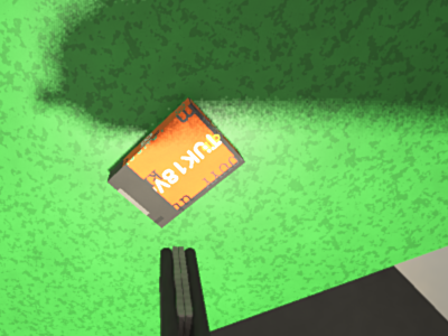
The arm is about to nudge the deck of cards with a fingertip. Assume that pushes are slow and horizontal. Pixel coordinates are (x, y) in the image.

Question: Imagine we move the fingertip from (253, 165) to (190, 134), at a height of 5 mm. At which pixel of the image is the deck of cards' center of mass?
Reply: (174, 167)

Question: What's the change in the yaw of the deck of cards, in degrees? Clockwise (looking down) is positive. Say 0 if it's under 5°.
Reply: -36
